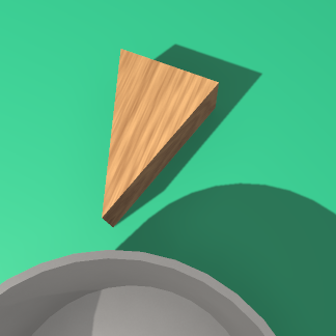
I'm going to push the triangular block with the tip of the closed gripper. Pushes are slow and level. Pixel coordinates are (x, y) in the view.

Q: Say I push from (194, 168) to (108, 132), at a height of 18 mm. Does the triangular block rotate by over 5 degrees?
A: Yes

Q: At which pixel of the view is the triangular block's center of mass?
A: (150, 124)

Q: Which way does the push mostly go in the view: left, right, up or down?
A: left
